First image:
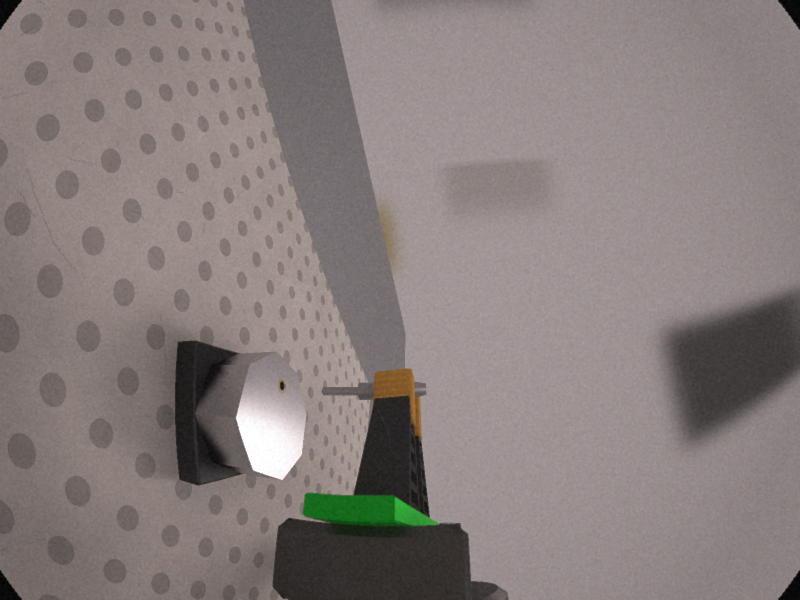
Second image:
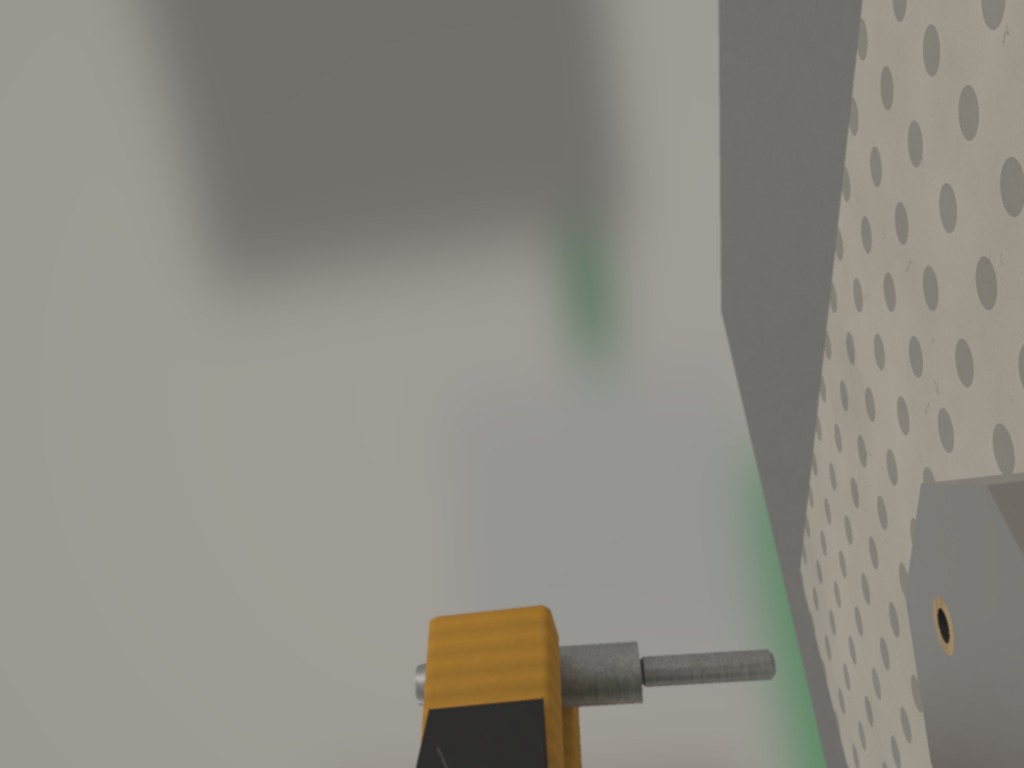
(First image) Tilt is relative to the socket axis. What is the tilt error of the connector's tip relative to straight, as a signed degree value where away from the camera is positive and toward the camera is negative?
-3°
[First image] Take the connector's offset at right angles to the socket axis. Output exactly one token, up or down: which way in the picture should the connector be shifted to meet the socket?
up
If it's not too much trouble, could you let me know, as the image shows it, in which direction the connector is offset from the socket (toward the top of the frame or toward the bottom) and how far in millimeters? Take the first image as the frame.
Toward the bottom of the frame, 3.0 mm
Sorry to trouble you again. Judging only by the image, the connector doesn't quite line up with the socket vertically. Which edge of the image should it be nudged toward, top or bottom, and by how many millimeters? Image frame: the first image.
Top, 3.0 mm
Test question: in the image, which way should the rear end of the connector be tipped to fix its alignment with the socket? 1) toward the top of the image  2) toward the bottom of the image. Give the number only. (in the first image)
1
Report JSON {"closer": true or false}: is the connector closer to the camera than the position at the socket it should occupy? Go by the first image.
{"closer": true}
